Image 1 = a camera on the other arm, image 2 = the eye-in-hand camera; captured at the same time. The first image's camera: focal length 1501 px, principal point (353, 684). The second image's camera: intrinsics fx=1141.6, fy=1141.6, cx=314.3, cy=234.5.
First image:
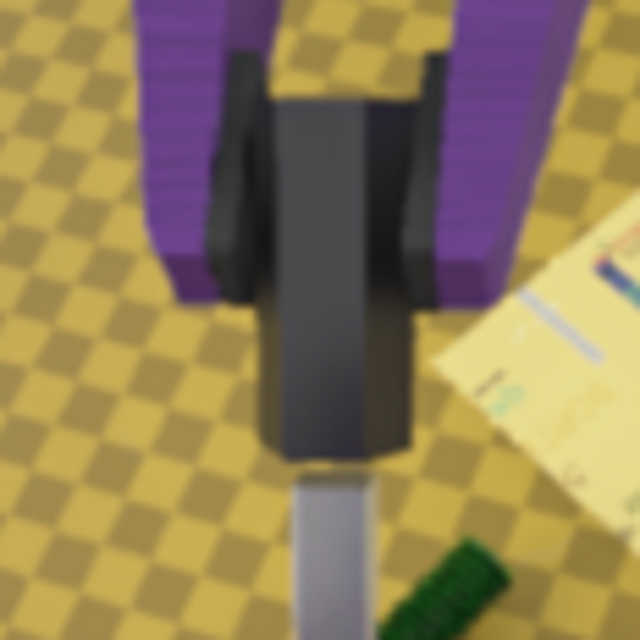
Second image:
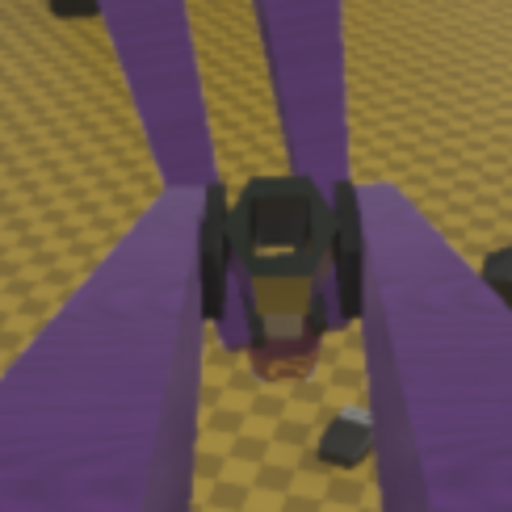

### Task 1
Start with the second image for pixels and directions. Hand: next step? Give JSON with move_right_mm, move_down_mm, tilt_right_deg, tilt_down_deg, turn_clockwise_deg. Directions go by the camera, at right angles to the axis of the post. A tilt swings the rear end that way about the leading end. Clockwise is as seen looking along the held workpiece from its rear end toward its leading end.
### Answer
{"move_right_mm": 0.0, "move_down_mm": 0.0, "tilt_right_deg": 0, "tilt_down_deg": 0, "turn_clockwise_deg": 0}
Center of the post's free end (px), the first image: (335, 478)
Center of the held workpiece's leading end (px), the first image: (335, 448)
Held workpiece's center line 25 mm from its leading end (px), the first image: (334, 129)
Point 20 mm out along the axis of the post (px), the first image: (334, 231)
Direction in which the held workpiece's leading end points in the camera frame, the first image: [0.00, 0.93, 0.38]
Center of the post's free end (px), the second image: (281, 275)
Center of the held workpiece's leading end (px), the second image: (281, 272)
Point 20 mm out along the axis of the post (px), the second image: (281, 244)
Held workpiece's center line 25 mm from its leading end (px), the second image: (280, 230)
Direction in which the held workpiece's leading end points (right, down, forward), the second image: [-0.02, 0.22, 0.98]
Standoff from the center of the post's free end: 2.5 mm
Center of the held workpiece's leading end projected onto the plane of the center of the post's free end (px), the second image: (281, 275)
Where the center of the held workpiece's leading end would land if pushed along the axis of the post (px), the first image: (335, 478)
